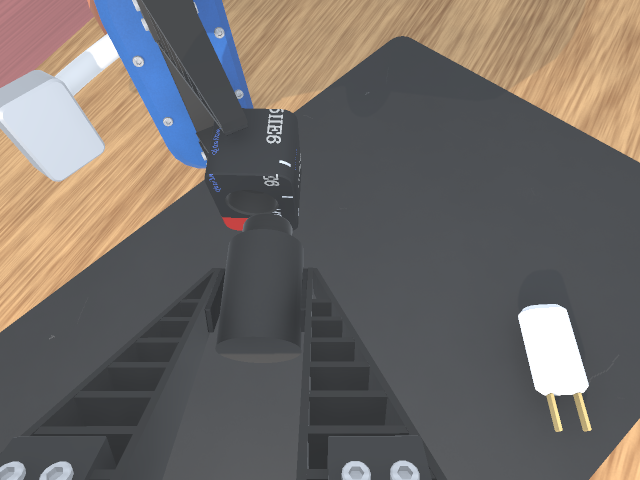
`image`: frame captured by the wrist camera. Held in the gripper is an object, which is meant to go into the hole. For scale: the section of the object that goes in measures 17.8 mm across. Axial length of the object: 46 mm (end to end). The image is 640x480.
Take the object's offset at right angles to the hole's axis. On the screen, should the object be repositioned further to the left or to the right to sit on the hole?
It should be repositioned further to the left.
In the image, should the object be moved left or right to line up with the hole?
Left
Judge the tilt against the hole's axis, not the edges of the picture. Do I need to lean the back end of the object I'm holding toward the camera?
No.
